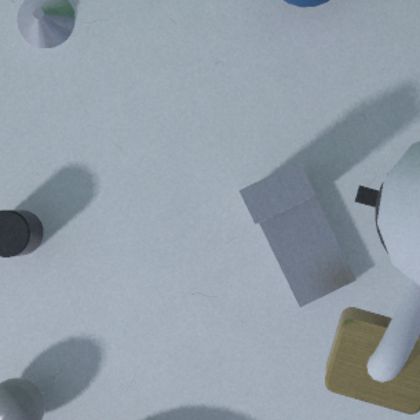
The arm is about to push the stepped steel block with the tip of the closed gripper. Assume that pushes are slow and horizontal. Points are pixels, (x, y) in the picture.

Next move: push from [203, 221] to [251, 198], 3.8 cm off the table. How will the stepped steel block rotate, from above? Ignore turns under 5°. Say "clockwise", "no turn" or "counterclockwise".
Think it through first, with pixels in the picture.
In the picture, it goes mostly right.
The center of mass is at [288, 213].
The push's line passes above the center of mass.
Pushing right, above the center of mass, turns it clockwise.
Answer: clockwise
